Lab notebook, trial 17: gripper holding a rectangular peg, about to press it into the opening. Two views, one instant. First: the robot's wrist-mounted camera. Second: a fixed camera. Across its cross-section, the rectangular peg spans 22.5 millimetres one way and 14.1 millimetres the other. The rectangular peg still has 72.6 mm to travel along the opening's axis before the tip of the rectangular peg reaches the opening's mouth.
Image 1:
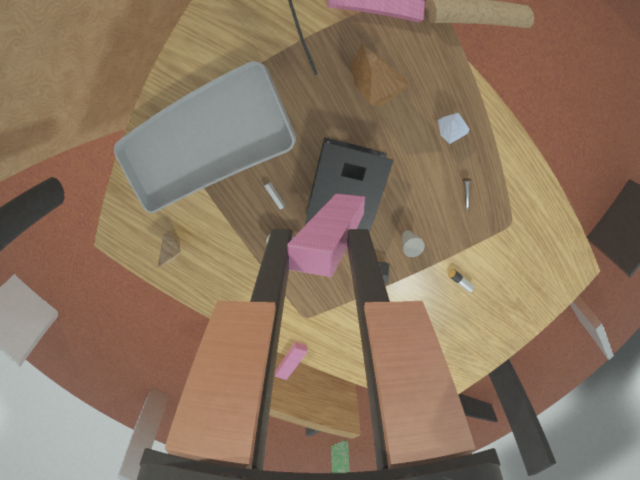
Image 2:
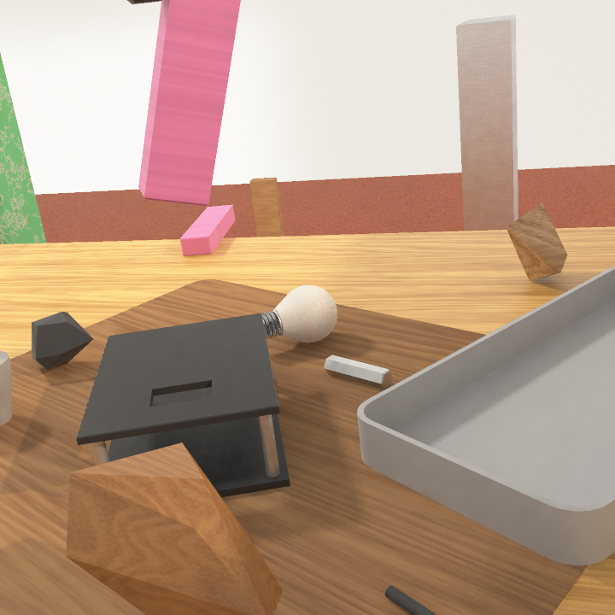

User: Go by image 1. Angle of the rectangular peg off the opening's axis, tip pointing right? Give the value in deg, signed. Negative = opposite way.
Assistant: 14
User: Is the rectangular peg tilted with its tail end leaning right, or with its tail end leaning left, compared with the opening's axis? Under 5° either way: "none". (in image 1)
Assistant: left
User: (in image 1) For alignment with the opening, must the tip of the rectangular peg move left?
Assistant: no
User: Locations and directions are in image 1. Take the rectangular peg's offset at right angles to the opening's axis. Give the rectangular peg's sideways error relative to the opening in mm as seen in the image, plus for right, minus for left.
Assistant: -11.6 mm
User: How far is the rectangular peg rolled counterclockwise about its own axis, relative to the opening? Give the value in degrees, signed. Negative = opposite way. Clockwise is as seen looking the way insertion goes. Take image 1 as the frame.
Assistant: 13
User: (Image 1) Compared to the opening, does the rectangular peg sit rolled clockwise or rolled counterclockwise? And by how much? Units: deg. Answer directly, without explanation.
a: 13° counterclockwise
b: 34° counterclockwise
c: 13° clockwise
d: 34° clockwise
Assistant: a
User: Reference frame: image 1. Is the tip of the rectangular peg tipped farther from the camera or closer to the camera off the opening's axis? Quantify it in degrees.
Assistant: farther, 10°
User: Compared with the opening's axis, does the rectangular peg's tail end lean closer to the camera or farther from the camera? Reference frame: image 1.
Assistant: closer
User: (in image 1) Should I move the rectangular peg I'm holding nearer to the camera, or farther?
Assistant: I should move it nearer.
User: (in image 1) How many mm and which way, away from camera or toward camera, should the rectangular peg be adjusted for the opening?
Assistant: 1.2 mm toward the camera.
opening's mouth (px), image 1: [353, 171]
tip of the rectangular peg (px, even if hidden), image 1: [350, 203]
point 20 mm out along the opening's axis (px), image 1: [356, 177]
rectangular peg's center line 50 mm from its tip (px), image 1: [333, 226]
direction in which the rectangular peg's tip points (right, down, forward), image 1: [0.29, -0.39, 0.87]
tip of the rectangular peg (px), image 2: [172, 197]
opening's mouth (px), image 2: [181, 393]
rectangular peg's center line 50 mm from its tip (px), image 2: [193, 51]
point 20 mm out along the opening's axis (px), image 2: [172, 345]
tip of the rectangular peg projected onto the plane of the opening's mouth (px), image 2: [205, 381]
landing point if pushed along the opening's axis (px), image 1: [343, 176]
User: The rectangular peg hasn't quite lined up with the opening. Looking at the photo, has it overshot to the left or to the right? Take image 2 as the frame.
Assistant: It has overshot to the right.
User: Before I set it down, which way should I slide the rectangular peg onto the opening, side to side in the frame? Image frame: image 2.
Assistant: Left
